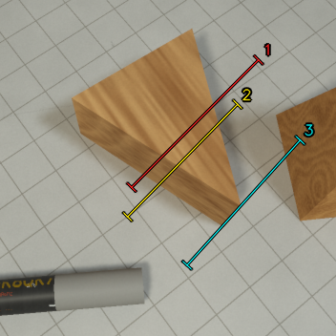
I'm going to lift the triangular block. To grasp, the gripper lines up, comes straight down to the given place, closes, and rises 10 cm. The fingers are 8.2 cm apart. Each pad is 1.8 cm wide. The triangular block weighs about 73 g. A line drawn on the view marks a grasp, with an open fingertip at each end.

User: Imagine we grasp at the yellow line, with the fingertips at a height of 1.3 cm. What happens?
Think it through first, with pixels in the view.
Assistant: Open fingertips: (127, 216) and (237, 104)
Way in: clear.
The fingers overlap it by 3.1 cm from their tips.
Width at the pads: 3.8 cm
Once gripped, the pads press on it about 20° from head-on.
Weight: about 73 g
Center of mass: (164, 125), 1.7 cm horizontally from the middle of where it's gripped
The pads can hold that.
Answer: It's held firmly, and lifts cleanly.
